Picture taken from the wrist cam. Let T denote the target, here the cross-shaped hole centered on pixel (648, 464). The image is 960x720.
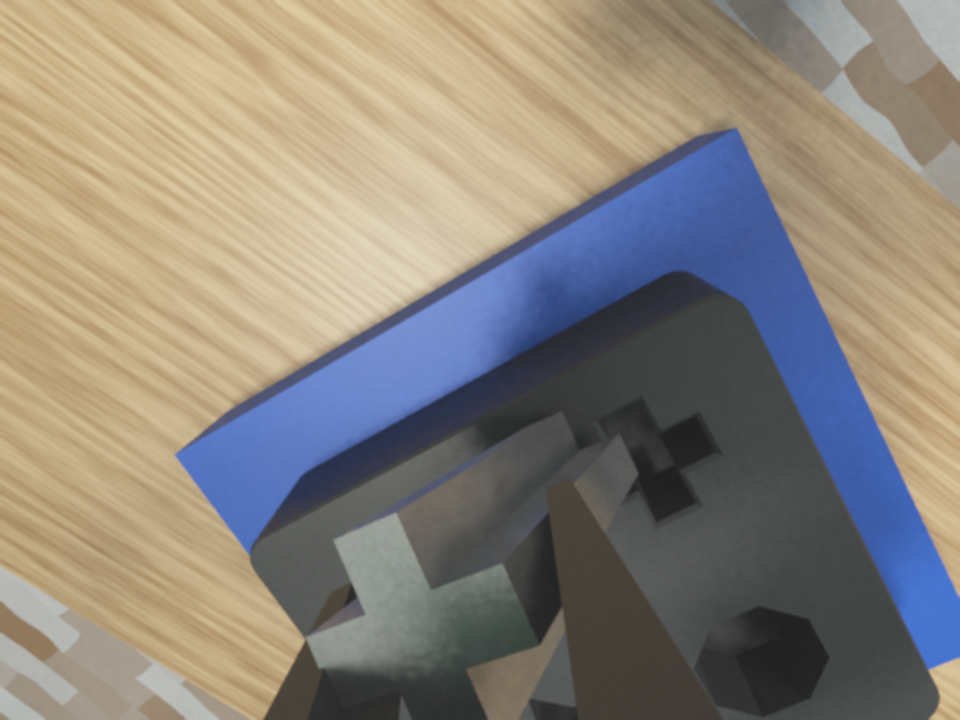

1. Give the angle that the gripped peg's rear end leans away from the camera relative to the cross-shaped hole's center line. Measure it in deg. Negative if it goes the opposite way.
-16

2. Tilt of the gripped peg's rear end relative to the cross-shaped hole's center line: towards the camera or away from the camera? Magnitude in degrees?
16 degrees towards

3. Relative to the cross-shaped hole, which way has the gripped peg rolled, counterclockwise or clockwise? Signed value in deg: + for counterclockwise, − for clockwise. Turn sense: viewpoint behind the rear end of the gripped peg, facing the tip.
-1

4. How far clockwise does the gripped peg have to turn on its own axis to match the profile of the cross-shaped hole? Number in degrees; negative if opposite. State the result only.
-1

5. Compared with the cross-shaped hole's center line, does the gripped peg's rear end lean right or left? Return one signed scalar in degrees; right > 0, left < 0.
-13

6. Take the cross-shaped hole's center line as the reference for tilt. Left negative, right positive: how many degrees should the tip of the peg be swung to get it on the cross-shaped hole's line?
-13°
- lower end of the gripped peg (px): (570, 477)
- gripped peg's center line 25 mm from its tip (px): (539, 510)
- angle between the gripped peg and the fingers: 26 degrees
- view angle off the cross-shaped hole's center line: 26 degrees
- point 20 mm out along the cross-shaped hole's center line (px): (667, 507)
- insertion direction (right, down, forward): [0.05, -0.27, 0.96]
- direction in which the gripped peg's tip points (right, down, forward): [0.35, -0.08, 0.93]
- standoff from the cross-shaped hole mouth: 6.7 mm
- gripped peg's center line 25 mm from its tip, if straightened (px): (581, 538)
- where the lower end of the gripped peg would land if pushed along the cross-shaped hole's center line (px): (568, 464)
